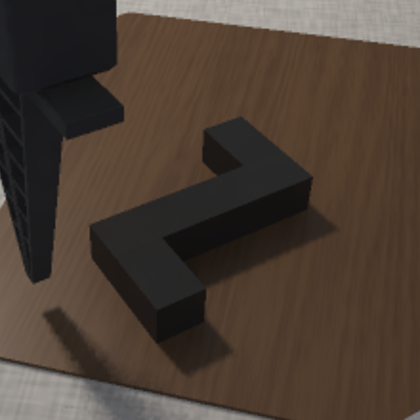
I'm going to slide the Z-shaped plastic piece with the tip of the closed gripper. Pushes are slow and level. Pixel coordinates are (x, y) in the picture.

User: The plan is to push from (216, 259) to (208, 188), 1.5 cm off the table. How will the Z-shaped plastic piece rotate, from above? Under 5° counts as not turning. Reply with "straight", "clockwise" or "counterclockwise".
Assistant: straight
